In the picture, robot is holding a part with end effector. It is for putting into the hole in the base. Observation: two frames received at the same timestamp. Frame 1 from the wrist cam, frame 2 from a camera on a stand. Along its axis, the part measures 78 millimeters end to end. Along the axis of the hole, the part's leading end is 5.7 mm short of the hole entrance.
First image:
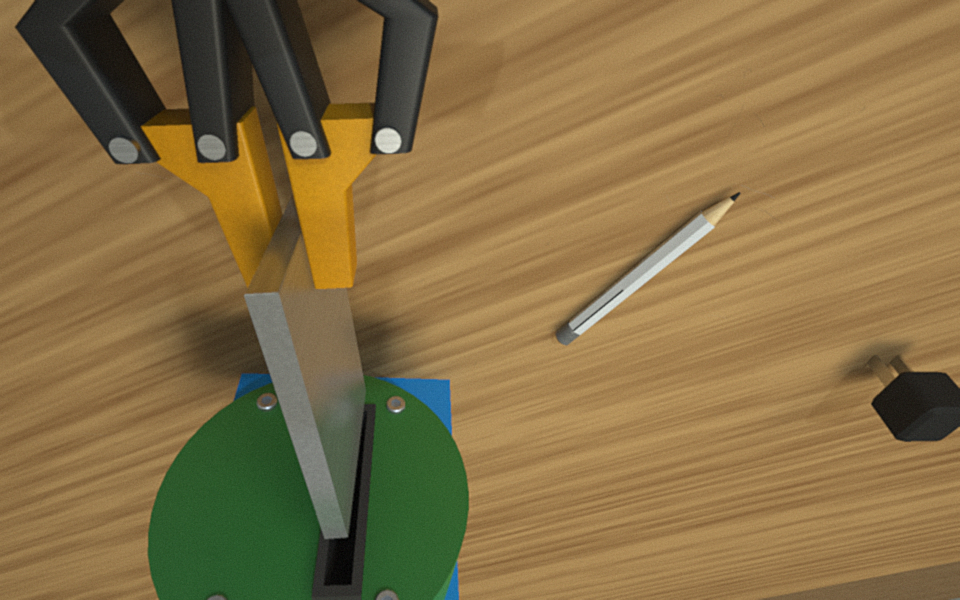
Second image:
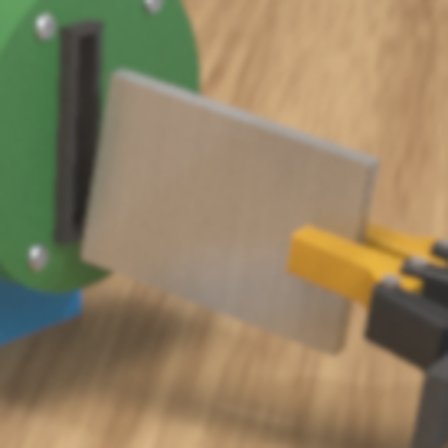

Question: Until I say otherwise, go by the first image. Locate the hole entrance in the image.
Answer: x=348, y=487
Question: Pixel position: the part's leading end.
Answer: x=348, y=454
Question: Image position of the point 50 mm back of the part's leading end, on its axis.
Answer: x=316, y=325
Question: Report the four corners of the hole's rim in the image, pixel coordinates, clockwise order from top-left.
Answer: x=345, y=409, x=367, y=410, x=351, y=585, x=323, y=585
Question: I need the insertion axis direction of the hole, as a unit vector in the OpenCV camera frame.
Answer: [-0.14, 0.71, 0.69]
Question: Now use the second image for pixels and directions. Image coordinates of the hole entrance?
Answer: x=84, y=133
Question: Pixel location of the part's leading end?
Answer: x=101, y=164
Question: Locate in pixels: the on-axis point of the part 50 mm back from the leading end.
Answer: x=262, y=223
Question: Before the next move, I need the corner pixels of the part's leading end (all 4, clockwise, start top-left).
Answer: x=110, y=73, x=122, y=68, x=92, y=252, x=80, y=258
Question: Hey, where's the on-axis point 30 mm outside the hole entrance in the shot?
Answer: x=171, y=155
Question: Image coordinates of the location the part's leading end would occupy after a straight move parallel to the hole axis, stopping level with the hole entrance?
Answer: x=85, y=159
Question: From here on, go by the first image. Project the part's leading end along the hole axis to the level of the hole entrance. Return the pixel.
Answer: x=348, y=464
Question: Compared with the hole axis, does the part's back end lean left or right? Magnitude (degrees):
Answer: left, 7°
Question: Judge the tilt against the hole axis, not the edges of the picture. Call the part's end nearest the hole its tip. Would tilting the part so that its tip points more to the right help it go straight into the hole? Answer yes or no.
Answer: no
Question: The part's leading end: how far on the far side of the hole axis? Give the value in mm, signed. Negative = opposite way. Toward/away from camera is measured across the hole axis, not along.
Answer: 7.3
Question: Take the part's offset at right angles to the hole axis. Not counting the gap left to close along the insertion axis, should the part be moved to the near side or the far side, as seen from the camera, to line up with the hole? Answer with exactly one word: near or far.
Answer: near
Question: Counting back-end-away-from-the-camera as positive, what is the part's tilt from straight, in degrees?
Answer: 10 degrees
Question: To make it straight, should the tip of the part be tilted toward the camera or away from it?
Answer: The tip should be tilted 10° away from the camera.
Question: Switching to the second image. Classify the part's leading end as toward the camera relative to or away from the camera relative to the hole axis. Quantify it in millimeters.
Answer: away, 3.2 mm
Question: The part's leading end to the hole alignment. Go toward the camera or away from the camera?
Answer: toward
